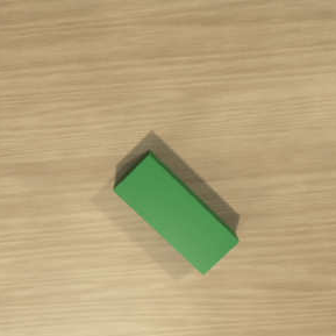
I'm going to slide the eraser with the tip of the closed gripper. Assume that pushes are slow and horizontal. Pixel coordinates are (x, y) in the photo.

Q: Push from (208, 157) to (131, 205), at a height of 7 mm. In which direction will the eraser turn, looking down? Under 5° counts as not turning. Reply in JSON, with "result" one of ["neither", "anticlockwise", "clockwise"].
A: {"result": "anticlockwise"}
